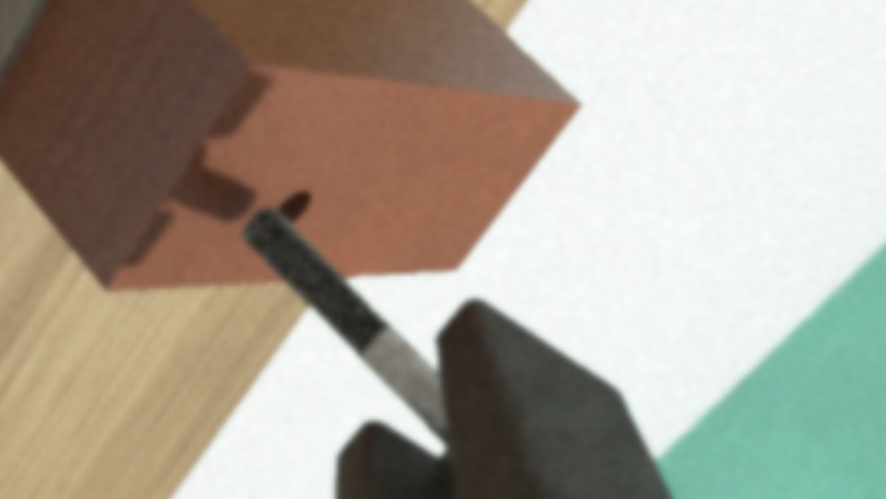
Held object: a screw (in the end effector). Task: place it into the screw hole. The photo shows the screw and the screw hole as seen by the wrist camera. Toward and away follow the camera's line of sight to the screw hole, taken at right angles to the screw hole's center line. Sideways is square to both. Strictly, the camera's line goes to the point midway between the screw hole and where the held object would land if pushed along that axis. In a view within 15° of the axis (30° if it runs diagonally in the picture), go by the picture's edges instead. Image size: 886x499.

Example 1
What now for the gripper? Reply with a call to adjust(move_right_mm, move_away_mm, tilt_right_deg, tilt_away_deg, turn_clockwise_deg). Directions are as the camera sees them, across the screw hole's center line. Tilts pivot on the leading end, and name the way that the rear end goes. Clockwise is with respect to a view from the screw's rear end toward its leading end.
adjust(2.8, 6.1, -2, -3, 0)
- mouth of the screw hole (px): (291, 210)
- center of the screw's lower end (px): (258, 222)
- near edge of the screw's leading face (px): (251, 214)
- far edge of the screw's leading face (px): (264, 229)
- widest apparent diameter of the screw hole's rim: 51 px
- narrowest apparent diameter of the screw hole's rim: 24 px
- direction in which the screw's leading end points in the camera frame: [-0.65, -0.65, 0.38]
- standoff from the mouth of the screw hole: 1.9 mm
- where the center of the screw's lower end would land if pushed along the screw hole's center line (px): (244, 207)
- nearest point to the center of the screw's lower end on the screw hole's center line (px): (304, 224)
